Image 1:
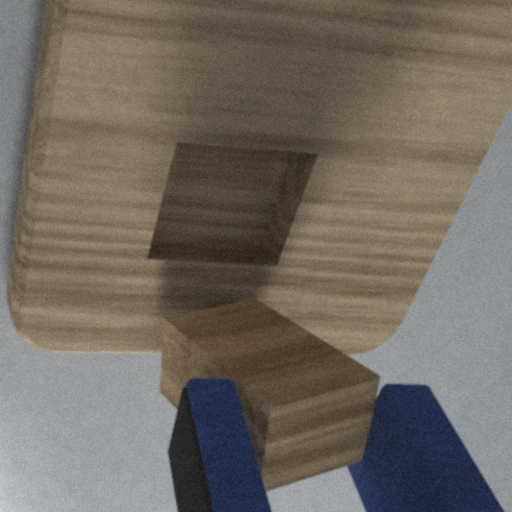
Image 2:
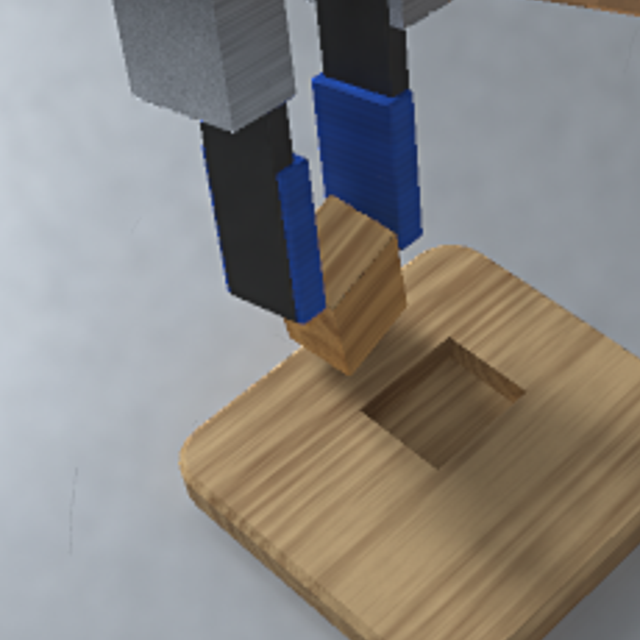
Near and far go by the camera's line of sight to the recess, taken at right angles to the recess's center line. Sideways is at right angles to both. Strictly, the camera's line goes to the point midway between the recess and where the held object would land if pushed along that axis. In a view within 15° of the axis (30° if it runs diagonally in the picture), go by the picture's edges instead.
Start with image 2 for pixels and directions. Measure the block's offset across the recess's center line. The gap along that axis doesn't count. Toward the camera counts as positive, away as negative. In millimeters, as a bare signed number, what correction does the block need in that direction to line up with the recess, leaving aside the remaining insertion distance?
21

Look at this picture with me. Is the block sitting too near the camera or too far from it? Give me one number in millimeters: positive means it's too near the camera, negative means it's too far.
-21 mm

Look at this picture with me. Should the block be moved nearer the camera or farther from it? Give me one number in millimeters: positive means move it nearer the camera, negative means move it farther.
+21 mm

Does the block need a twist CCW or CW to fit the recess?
It needs an 8° twist CW.

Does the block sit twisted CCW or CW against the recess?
It sits twisted 8° CCW.

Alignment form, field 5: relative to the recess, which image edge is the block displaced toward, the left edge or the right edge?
Left edge

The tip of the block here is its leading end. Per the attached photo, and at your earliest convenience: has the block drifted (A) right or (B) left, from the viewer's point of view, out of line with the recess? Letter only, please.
B

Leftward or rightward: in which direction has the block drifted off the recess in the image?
Leftward

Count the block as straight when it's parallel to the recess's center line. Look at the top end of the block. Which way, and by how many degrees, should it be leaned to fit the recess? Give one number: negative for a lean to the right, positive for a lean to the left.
-2°

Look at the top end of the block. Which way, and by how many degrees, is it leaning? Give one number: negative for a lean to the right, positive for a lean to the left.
+2°

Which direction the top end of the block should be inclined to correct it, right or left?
It should be inclined to the right.

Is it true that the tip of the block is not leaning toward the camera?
Yes

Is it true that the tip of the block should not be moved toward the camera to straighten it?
No

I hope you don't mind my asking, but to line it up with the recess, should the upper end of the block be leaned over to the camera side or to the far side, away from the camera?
Far side
